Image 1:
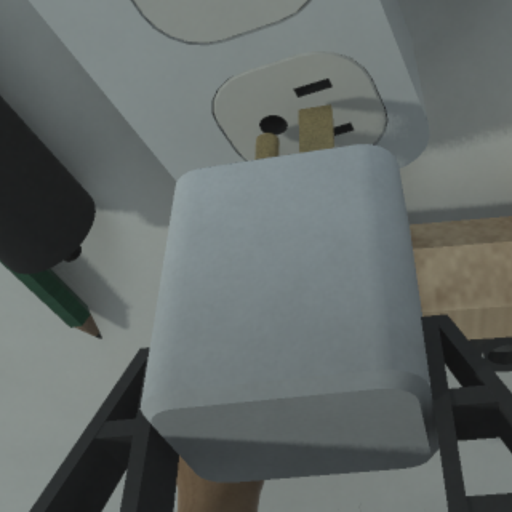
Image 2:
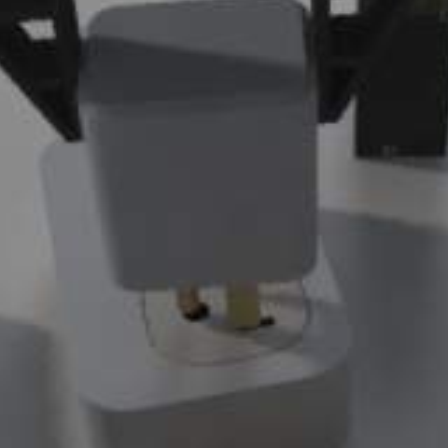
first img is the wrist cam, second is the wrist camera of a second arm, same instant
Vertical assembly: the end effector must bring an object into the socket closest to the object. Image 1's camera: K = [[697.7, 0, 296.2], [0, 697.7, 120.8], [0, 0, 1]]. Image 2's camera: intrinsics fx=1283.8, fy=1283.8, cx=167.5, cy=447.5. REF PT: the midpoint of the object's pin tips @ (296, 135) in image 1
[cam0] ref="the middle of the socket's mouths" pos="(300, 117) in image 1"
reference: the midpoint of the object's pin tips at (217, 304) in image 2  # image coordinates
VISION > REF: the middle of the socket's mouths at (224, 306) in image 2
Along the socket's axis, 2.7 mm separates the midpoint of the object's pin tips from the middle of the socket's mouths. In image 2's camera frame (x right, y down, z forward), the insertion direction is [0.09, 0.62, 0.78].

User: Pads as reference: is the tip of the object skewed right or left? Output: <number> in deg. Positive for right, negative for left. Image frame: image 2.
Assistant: 0
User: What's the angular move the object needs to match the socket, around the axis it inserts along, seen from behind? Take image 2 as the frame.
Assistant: 10 degrees counterclockwise
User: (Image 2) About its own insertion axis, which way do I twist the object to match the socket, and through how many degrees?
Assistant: Counterclockwise, through 10 degrees.
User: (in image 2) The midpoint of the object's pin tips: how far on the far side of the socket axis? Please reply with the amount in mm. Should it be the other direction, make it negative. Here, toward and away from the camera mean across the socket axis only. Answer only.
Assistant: -2.0
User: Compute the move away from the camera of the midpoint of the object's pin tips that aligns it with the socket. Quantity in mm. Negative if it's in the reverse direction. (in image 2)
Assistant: 2.0
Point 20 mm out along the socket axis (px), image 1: (301, 195)
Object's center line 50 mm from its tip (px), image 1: (297, 378)
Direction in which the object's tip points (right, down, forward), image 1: [0.00, -0.70, 0.71]
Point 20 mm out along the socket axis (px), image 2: (218, 231)
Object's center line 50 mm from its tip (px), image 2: (199, 93)
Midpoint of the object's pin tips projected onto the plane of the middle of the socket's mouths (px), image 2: (218, 314)
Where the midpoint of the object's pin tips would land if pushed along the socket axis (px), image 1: (296, 125)
